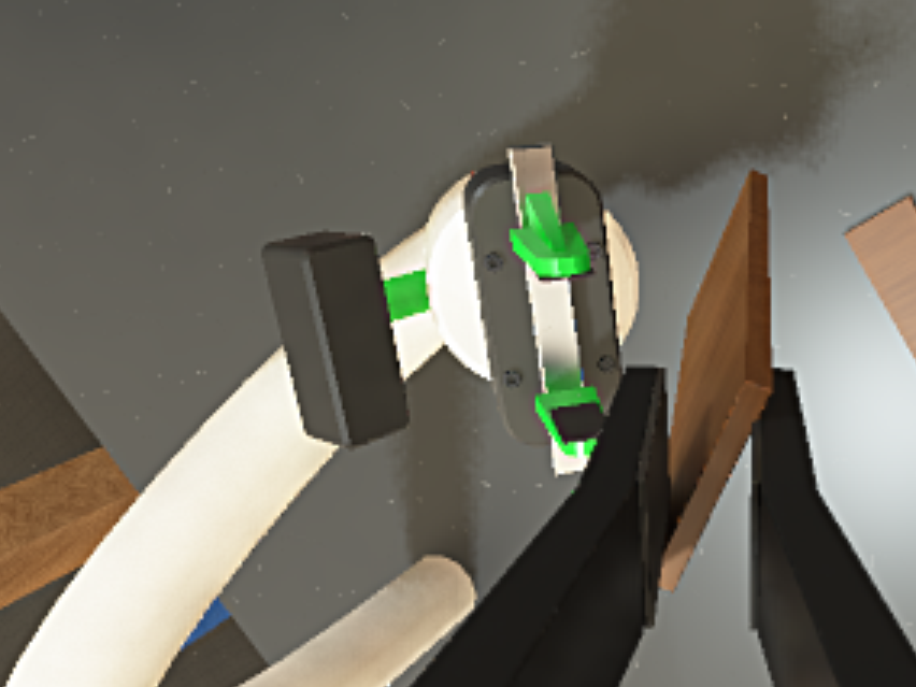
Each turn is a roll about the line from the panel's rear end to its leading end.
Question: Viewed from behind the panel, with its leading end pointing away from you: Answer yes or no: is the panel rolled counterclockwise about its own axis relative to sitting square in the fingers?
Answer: no

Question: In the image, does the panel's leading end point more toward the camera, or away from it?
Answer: away
